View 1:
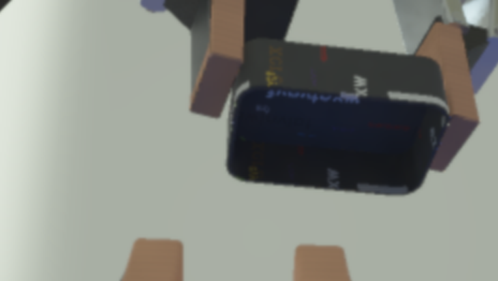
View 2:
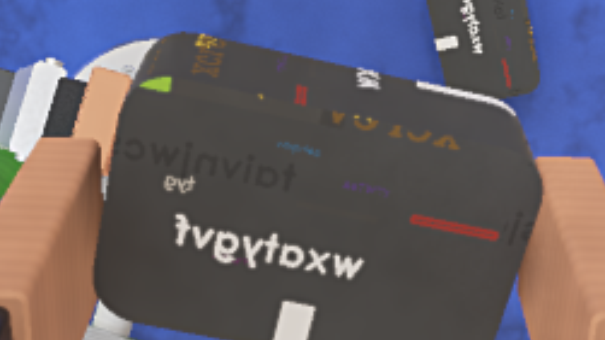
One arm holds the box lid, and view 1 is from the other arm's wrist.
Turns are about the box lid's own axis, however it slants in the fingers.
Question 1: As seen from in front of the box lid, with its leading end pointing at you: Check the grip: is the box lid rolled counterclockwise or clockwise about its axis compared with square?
counterclockwise

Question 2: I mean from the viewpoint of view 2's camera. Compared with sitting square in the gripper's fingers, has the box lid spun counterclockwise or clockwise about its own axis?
clockwise

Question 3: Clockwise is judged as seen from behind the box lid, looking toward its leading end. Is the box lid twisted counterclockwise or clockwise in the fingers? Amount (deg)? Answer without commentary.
clockwise, 10.7°

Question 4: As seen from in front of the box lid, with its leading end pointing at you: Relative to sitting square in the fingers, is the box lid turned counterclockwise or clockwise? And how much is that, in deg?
counterclockwise, 10.7°
